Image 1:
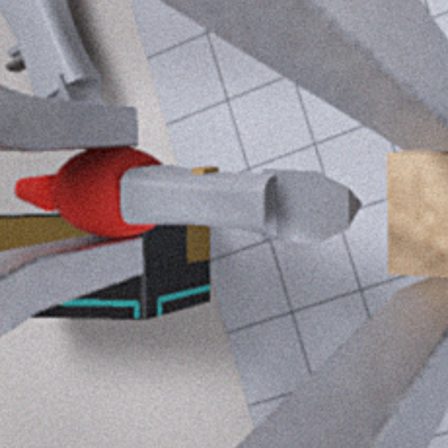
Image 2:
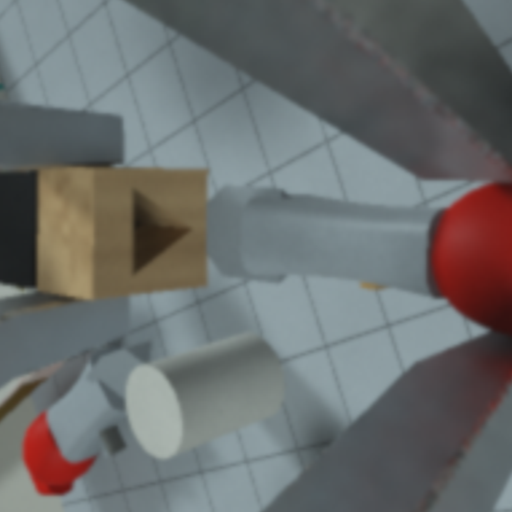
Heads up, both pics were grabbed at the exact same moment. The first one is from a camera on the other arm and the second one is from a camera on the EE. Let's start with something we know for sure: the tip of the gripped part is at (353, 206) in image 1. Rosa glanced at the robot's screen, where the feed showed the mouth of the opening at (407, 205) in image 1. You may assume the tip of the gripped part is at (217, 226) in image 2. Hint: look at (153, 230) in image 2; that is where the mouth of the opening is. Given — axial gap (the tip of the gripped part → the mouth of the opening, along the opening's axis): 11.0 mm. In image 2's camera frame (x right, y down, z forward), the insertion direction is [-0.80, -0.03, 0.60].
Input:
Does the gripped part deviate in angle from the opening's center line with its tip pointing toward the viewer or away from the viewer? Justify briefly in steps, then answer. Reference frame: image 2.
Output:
If it were straight, the gripped part would be seen about 41° from end-on
It's seen about 43° from end-on
Its tail end leans 43 - 41 = 2° away from the viewer, so its tip points toward the viewer
Answer: Toward
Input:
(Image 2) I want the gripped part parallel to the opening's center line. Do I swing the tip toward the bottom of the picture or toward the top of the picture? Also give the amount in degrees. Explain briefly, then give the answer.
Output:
Tip at (217, 226)
50 mm back along its center line: (509, 255)
If it were straight, that would be at (501, 249)
The difference has a component of 5.5 px toward the bottom of the picture
At about 8.51 px/mm, that's 5.5 / 8.51 = 0.6 mm
Its tail end leans asin(0.6 / 50) = 1° that way, so its tip points toward the top of the picture
Answer: 1 degree down
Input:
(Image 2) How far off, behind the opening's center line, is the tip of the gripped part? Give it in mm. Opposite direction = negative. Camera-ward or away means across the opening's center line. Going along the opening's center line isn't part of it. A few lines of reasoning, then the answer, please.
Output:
Image 2: tip at (217, 226), opening at (153, 230)
Image 1: tip at (353, 206), opening at (407, 205)
Let g be the gap along the axis, d the offset away from image 2's camera, and s the offset downward in image 2
s ≈ -1.4 mm
In image 2 it looks 9.0 mm out along the axis: 0.61 g + 0.8 d + 0.01 s = 9.0
In image 1 it looks 9.6 mm out along the axis: 0.96 g - 0.29 d + 0.07 s = 9.6
Solving: g = 11.0 mm, d = 2.9 mm
Answer: 2.9
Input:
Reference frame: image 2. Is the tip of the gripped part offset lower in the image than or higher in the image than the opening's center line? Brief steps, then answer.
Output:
Tip at (217, 226), opening at (153, 230)
Gap along the axis ≈ 11.0 mm
Pushed straight in, it lands at (170, 222)
Its miss has a component of 9.2 px toward the top of the picture
Scale that way ≈ 6.53 px/mm
Offset = 9.2 / 6.53 = 1.4 mm
Answer: Higher
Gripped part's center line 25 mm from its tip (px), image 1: (232, 198)
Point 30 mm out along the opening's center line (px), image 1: (249, 199)
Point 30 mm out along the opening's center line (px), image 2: (293, 243)
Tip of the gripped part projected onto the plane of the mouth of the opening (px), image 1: (412, 208)
